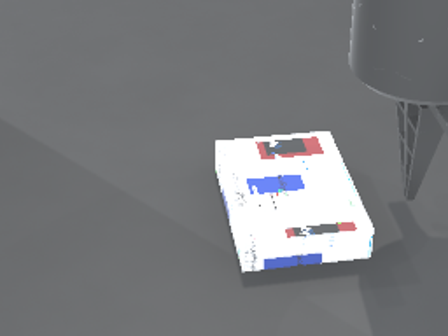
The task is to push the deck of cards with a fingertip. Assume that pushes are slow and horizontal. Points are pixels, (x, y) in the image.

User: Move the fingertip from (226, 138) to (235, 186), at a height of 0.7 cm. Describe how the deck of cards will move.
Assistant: It slides, and turns counterclockwise by about 20° (seen from above).
